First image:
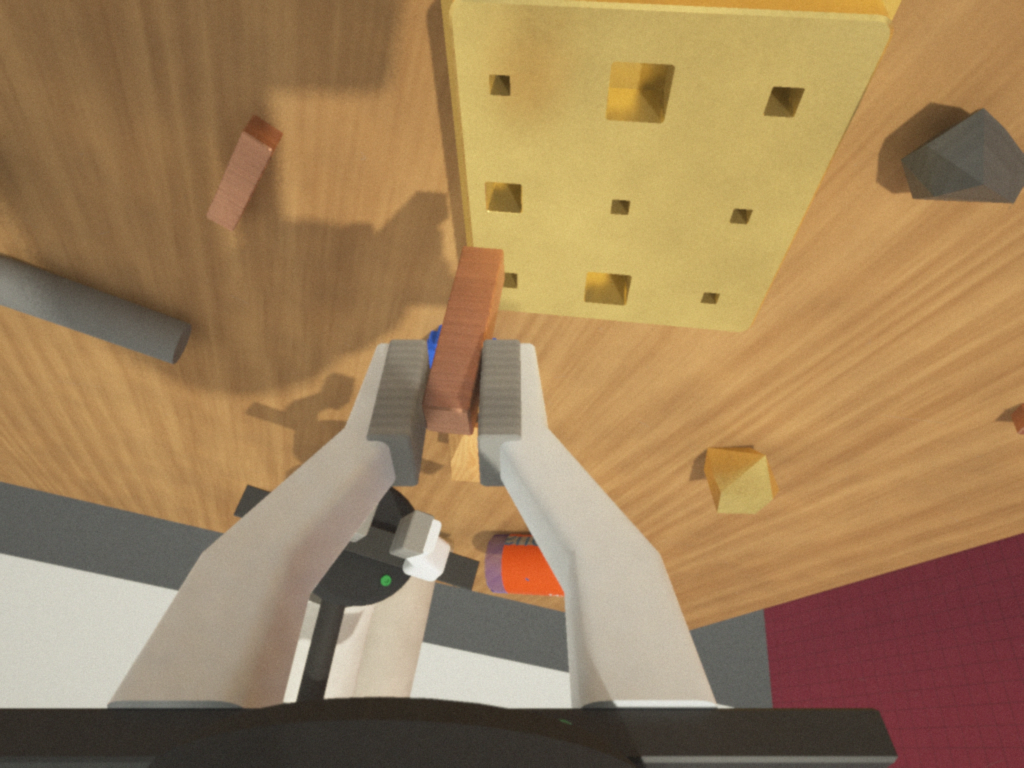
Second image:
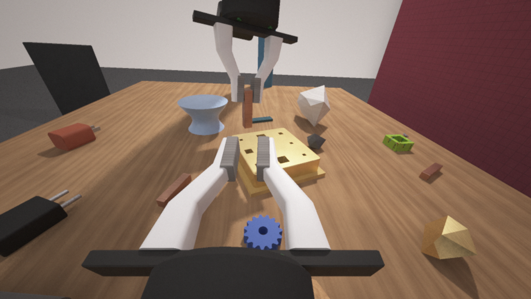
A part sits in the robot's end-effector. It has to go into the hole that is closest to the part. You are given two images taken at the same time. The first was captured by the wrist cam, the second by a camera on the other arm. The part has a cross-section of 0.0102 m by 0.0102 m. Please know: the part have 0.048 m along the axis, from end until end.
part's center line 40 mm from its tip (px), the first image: (454, 392)
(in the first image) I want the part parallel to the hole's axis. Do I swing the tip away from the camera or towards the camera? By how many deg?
0°
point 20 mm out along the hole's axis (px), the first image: (493, 245)
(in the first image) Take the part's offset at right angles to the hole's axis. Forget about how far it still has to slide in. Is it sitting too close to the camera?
Yes
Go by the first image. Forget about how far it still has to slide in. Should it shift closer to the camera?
No
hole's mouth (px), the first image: (503, 198)
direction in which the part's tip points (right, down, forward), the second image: [-0.05, 0.85, 0.53]
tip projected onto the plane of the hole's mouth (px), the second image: (247, 148)
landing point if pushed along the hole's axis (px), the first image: (503, 178)
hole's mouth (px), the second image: (248, 151)
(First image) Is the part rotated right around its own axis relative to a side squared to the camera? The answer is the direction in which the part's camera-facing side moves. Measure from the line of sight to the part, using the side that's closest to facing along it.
no
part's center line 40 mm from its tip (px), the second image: (247, 95)
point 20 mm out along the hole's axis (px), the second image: (248, 138)
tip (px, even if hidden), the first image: (484, 261)
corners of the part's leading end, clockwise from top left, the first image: (465, 246), (501, 249), (502, 275), (468, 272)
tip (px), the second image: (247, 126)
